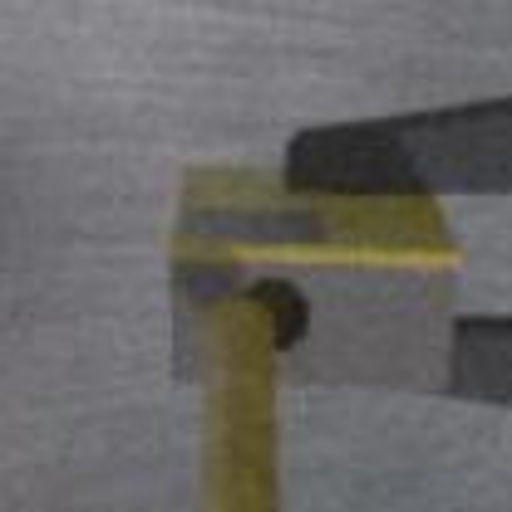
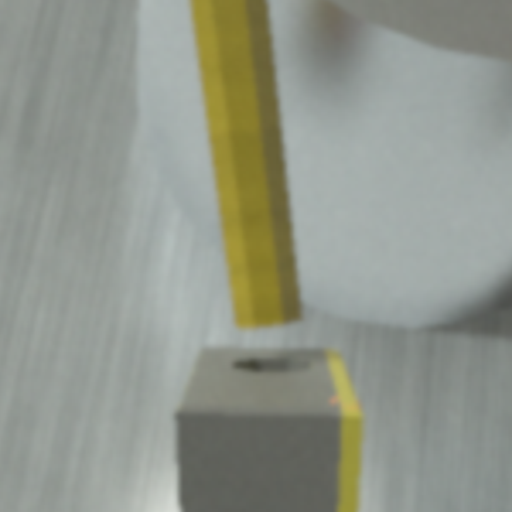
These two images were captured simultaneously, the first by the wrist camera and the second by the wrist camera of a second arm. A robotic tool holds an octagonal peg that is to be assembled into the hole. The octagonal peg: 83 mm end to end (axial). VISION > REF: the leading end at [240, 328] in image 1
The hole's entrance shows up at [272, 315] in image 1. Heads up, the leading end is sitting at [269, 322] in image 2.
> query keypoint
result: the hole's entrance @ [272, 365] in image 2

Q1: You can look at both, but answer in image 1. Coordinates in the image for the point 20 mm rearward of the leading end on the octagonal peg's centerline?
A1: [240, 418]
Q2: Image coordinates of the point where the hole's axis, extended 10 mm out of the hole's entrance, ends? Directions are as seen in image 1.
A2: [274, 344]
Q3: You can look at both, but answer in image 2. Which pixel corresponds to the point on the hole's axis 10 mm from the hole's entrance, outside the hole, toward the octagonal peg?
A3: [273, 255]
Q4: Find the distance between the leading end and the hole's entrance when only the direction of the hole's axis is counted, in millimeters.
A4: 3.6 mm
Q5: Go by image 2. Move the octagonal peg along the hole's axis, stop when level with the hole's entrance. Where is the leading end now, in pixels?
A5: [269, 359]
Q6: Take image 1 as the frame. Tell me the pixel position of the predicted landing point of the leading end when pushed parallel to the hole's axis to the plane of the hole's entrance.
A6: [240, 318]
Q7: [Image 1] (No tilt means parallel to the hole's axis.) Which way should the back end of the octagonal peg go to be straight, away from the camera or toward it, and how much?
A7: Toward the camera, 8 degrees.
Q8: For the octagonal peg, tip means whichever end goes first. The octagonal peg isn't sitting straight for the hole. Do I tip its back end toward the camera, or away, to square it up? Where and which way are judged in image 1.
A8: Toward
